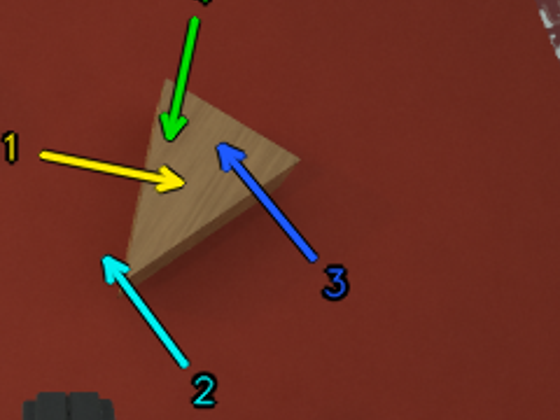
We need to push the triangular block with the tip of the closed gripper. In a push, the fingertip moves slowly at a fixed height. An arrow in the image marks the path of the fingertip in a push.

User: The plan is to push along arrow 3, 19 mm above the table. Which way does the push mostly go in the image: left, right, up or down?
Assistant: up

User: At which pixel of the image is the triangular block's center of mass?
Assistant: (190, 185)

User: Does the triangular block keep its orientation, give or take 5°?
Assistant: No.
